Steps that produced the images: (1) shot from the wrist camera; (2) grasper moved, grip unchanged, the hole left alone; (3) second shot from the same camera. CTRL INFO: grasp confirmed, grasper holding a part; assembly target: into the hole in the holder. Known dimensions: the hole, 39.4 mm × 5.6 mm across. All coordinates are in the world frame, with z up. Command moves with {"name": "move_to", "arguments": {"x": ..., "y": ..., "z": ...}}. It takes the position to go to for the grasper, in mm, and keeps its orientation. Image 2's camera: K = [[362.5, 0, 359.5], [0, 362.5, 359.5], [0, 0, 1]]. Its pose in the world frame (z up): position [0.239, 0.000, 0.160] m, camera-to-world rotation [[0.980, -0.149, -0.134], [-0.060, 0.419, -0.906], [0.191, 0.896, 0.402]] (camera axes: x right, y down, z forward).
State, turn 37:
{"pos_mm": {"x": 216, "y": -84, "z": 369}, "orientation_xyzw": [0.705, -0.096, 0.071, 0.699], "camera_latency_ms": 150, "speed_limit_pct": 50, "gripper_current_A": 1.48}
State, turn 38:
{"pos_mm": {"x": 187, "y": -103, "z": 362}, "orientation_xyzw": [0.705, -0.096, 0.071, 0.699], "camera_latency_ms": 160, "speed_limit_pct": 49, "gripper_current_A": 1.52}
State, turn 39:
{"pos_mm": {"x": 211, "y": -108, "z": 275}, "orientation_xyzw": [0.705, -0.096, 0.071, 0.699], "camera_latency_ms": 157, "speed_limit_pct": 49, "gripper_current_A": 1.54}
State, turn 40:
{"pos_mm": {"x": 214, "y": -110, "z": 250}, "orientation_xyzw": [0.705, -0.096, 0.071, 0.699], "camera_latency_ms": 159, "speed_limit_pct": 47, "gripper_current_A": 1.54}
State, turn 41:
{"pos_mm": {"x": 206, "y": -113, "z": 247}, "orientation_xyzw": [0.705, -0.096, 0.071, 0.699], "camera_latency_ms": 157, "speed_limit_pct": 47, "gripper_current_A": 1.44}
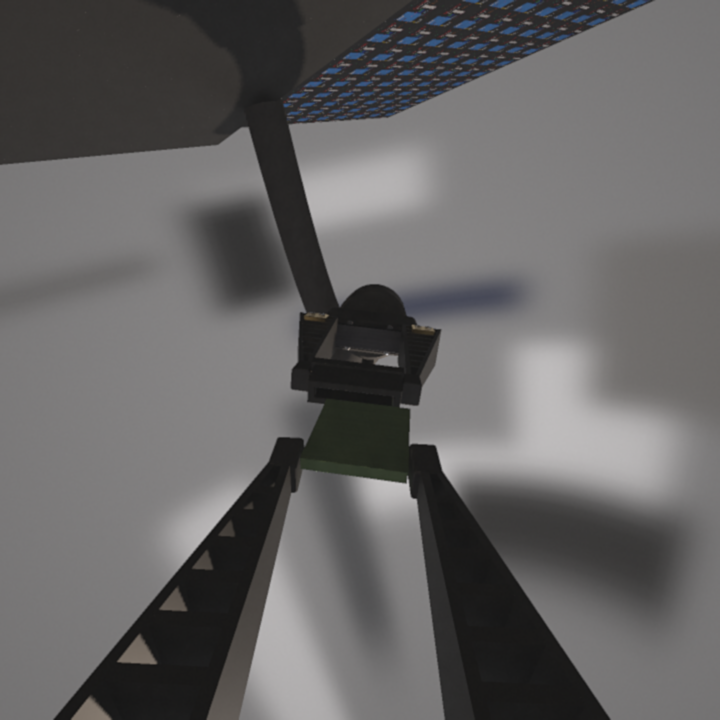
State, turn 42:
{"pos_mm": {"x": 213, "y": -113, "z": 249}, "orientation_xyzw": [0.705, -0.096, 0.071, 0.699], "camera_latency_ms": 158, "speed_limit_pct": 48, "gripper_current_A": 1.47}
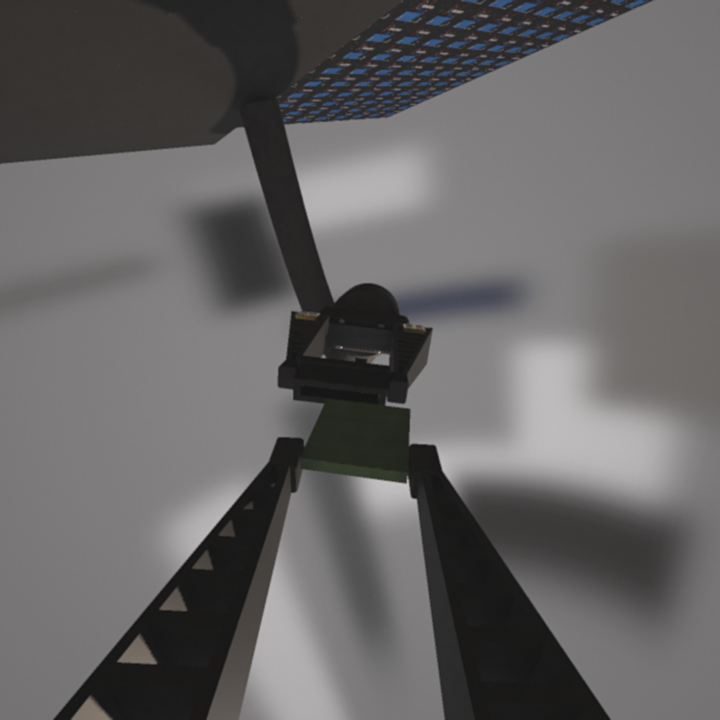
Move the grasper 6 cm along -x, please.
{"name": "move_to", "arguments": {"x": 153, "y": -113, "z": 249}}
